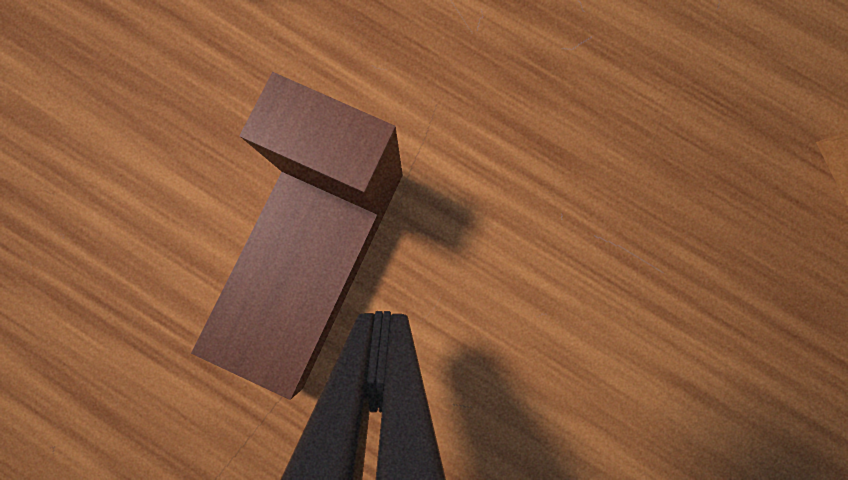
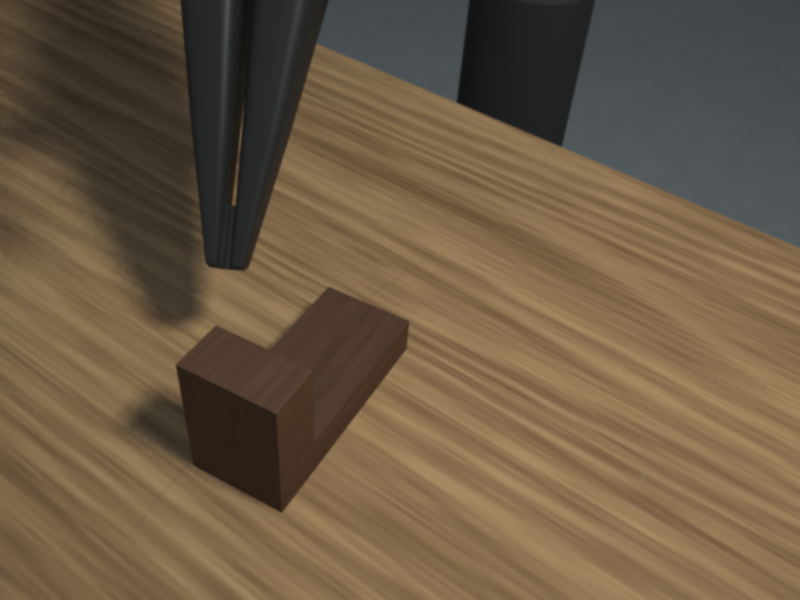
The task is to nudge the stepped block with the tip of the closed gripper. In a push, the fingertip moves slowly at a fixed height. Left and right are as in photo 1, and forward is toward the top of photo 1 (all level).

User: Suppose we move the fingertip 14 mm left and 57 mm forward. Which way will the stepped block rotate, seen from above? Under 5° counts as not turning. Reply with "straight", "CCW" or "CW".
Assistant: CCW

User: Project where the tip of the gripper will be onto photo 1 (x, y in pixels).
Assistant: (340, 132)

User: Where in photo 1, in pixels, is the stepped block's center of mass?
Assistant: (312, 225)

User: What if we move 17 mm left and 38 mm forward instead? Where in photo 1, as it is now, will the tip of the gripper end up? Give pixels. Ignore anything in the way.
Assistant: (328, 196)

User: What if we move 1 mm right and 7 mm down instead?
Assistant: (388, 324)

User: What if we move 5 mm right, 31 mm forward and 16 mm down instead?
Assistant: (405, 227)

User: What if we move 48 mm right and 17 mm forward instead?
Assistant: (547, 266)
